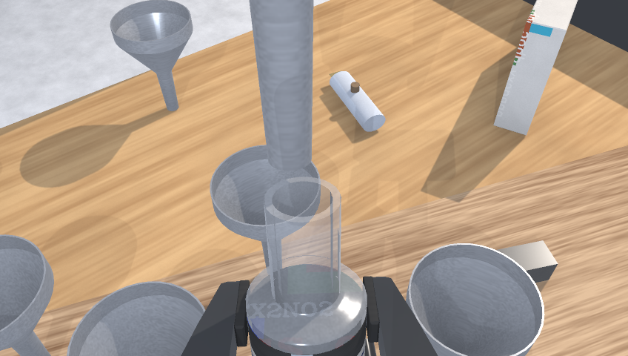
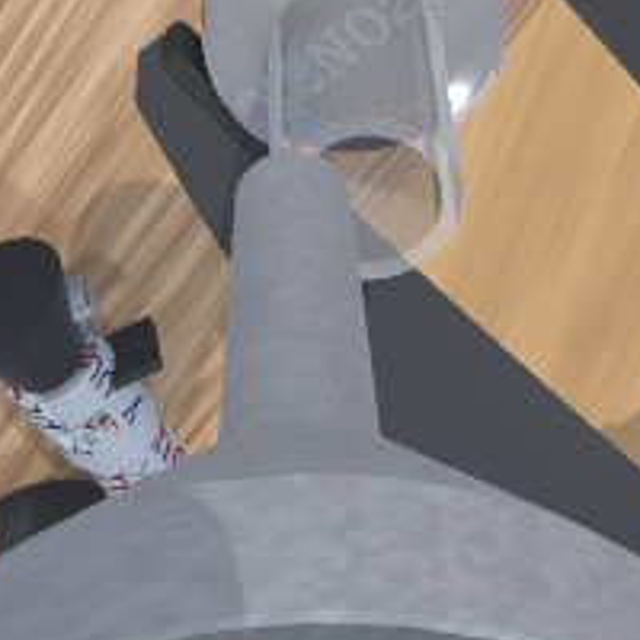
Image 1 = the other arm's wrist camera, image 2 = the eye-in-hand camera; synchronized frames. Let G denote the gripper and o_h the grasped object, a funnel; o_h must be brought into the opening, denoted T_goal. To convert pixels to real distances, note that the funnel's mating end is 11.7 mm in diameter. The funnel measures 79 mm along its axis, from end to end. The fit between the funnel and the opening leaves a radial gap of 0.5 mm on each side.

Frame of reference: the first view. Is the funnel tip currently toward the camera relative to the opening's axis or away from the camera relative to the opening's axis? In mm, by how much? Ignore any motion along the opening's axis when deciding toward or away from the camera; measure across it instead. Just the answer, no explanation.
away, 7 mm
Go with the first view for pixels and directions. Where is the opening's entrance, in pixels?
(302, 198)
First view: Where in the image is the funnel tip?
(289, 158)
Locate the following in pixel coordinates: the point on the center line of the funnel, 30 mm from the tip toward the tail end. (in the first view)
(282, 19)
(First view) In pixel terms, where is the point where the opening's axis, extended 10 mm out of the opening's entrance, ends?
(300, 157)
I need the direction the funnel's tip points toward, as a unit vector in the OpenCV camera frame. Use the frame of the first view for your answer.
[0.02, 0.83, 0.55]
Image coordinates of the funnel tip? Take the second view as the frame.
(292, 200)
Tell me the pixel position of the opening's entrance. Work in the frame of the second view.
(367, 200)
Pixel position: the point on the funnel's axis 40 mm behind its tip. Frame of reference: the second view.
(301, 520)
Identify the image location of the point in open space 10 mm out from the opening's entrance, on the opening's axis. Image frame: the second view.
(372, 266)
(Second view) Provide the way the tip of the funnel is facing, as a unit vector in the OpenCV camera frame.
[-0.05, -0.55, 0.84]
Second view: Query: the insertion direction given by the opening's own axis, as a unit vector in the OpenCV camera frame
[-0.05, -0.55, 0.84]
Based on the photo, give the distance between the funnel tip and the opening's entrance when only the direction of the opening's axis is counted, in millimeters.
6 mm
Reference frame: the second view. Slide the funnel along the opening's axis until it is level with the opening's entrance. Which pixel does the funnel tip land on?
(291, 164)
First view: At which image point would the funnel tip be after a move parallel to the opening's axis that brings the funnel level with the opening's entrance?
(291, 180)
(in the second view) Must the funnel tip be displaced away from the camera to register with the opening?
yes
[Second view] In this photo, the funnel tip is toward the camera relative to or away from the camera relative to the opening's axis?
toward
